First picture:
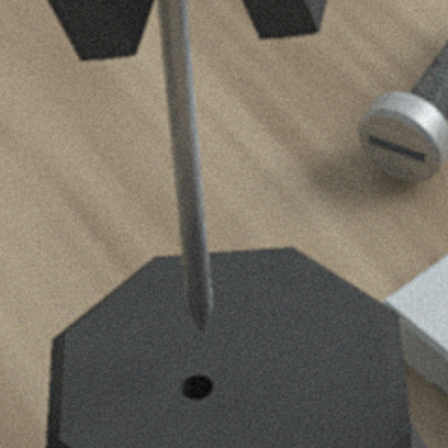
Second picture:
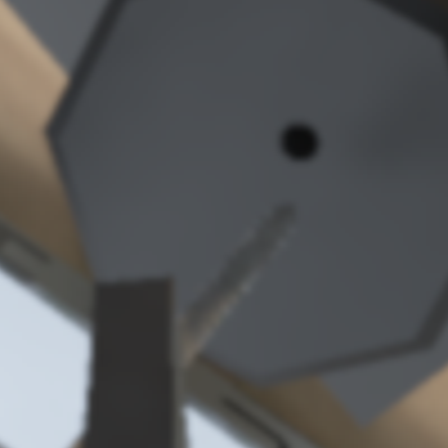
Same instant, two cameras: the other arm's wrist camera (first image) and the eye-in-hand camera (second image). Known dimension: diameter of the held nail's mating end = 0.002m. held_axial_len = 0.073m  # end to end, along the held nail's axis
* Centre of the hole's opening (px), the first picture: (197, 387)
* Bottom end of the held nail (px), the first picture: (201, 330)
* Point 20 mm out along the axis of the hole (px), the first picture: (170, 210)
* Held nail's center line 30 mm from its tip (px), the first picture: (175, 42)
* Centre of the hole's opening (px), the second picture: (299, 142)
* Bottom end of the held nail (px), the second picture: (292, 206)
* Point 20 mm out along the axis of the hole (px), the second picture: (220, 249)
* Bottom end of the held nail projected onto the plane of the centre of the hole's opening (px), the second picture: (303, 189)
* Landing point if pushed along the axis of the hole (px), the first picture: (205, 356)
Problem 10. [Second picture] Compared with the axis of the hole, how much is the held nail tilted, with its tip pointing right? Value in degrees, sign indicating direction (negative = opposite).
+2
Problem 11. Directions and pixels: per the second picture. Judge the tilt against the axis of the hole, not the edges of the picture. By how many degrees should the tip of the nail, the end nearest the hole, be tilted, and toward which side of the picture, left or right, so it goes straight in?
2° to the left
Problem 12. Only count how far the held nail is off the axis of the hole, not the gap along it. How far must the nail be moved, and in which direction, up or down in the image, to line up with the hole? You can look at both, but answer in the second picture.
3 mm up
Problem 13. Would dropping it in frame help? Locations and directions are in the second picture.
No
